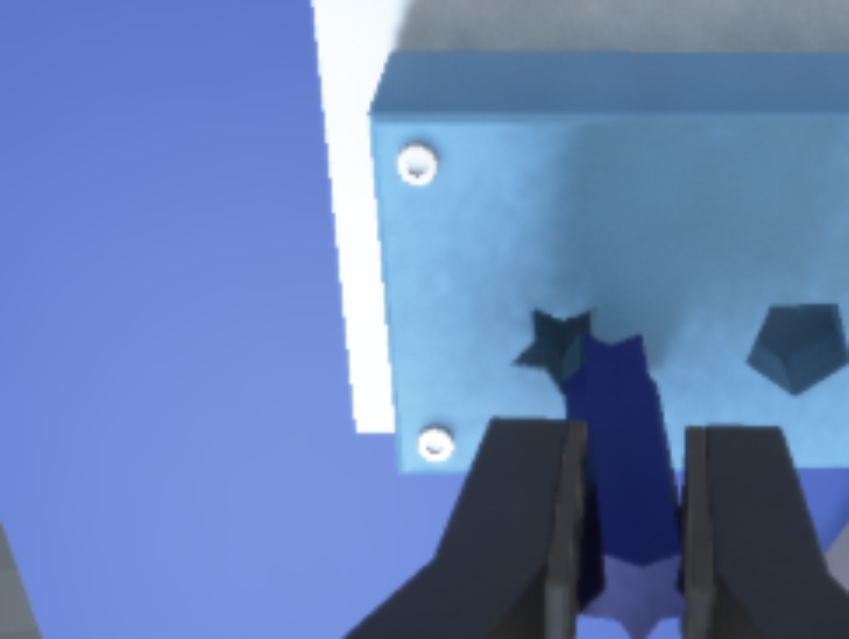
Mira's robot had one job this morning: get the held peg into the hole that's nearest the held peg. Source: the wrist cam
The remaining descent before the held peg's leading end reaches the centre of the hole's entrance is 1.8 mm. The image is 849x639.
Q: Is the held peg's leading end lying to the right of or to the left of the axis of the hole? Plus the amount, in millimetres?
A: Right, 5.8 mm

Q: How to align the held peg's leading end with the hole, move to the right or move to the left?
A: Left

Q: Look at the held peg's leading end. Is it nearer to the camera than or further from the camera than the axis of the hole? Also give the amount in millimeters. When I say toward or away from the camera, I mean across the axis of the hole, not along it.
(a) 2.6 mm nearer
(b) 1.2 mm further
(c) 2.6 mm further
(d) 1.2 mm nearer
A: c

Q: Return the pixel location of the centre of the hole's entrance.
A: [563, 349]

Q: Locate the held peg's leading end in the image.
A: [610, 369]

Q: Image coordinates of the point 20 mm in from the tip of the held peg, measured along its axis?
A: [621, 447]

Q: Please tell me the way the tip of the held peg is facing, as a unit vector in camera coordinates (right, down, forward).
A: [-0.06, -0.55, 0.83]

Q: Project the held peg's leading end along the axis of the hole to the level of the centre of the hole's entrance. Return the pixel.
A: [610, 363]
